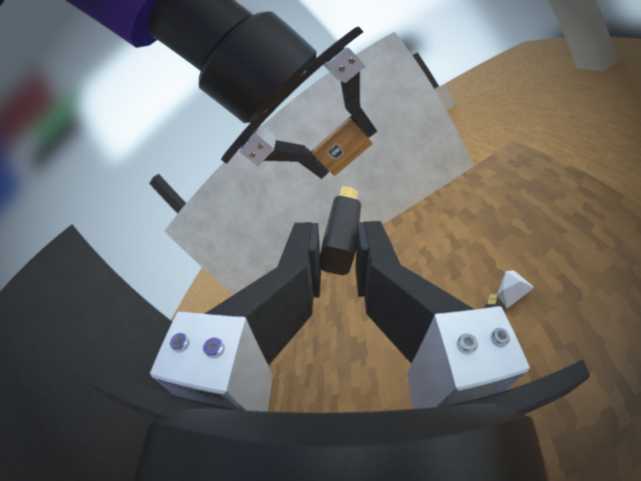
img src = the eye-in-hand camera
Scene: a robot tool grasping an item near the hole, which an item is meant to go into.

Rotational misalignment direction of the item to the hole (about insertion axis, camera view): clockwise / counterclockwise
counterclockwise
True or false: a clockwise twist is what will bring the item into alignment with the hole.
True
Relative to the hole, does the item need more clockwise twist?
Yes.
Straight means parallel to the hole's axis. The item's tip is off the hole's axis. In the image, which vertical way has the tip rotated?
Up
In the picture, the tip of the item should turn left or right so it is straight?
left
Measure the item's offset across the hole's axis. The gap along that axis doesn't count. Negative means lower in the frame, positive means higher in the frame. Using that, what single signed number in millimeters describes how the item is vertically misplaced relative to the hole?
-3.0 mm
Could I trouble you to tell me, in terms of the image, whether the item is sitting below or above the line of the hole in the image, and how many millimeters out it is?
Below, 3.0 mm
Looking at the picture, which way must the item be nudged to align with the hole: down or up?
Up
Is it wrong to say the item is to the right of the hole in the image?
No
